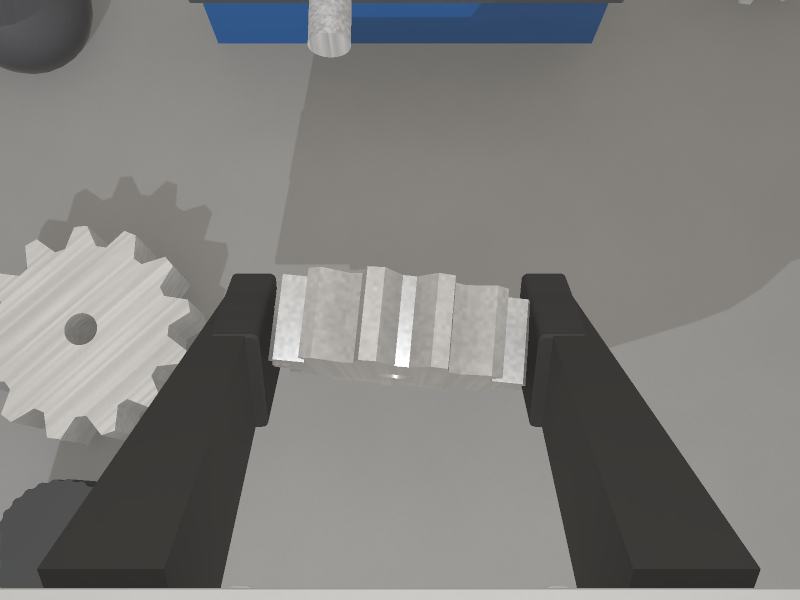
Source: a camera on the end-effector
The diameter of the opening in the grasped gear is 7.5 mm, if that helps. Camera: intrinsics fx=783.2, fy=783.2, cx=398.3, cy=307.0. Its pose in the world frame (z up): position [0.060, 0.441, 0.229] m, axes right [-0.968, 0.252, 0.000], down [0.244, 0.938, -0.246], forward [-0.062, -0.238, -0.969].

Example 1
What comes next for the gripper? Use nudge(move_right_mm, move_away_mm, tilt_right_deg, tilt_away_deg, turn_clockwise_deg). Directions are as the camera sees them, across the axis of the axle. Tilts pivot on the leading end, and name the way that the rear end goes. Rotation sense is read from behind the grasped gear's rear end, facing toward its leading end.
nudge(-13.3, -38.1, 5, -4, 0)
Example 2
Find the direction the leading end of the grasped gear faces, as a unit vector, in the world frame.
[-0.34, -0.94, 0.07]
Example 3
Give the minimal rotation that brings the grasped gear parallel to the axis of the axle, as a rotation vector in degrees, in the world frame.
[4, -1, 5]
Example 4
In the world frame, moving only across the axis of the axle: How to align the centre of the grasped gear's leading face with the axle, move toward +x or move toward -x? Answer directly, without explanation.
+x
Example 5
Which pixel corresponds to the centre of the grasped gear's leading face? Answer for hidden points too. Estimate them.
(403, 296)
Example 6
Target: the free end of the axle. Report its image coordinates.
(329, 45)
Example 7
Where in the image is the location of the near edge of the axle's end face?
(328, 32)
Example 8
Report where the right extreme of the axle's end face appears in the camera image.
(350, 45)
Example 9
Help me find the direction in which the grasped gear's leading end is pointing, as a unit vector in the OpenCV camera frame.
[0.09, -0.98, 0.17]
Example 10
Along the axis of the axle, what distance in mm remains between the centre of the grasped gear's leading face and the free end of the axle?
30.9 mm
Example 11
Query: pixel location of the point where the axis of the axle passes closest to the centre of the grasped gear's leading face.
(324, 229)
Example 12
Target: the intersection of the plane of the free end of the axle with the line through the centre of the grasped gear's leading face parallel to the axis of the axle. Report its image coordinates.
(402, 152)
